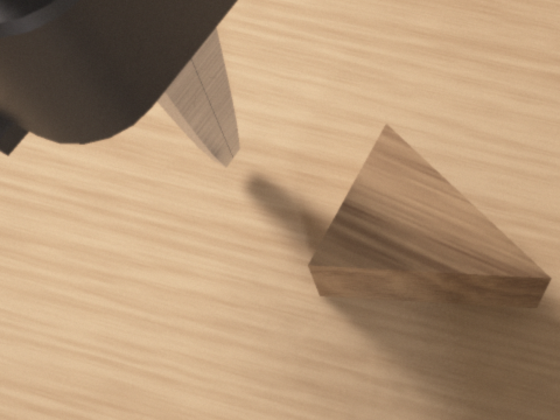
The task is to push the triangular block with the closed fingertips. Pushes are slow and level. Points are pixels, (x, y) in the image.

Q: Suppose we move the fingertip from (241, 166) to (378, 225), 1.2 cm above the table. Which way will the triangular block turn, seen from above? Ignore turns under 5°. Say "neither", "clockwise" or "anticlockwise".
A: neither
